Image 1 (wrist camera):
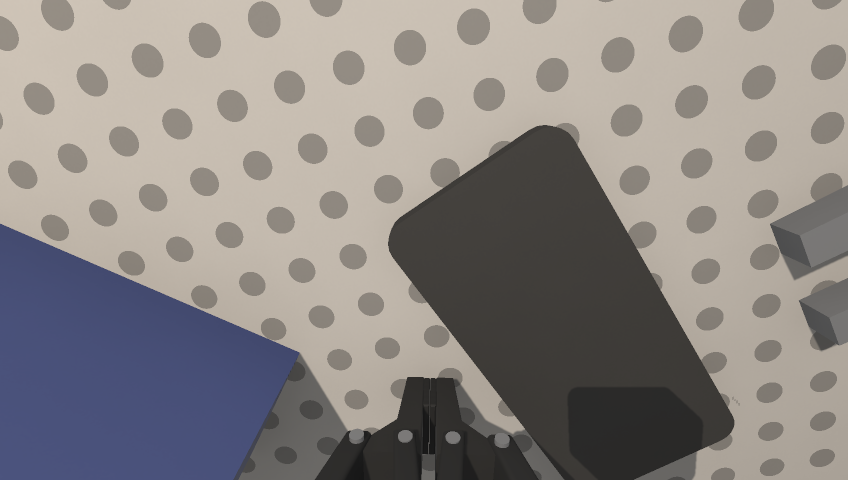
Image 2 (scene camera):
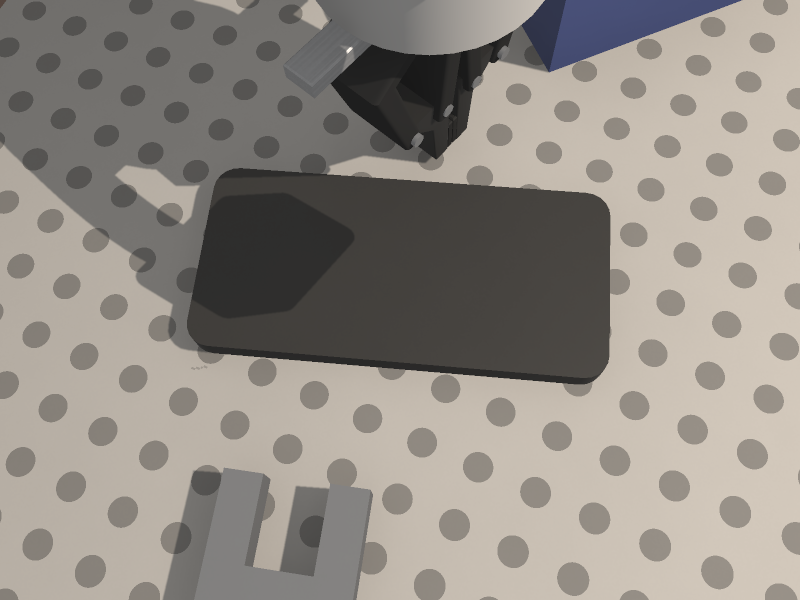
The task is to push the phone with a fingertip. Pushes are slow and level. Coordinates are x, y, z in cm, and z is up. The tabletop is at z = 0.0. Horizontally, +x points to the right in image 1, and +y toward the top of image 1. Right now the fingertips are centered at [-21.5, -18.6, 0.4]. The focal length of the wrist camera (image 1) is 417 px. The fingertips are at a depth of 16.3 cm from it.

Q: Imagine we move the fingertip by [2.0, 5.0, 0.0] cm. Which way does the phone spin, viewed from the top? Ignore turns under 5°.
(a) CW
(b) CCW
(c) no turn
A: a
